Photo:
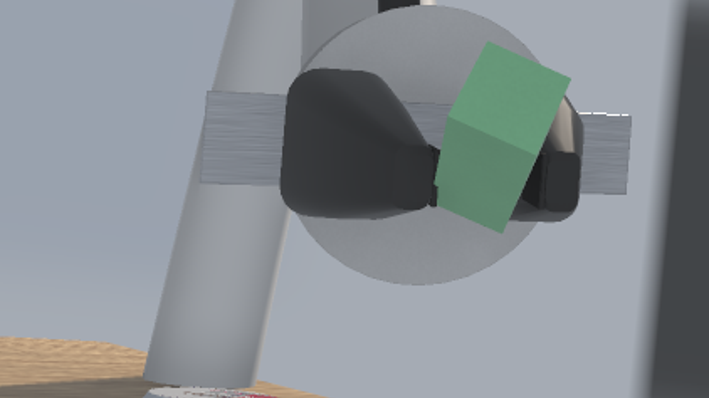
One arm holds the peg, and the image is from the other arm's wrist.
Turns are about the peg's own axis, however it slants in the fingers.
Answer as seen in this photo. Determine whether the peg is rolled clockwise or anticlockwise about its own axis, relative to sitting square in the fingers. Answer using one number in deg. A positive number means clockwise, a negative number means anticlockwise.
26
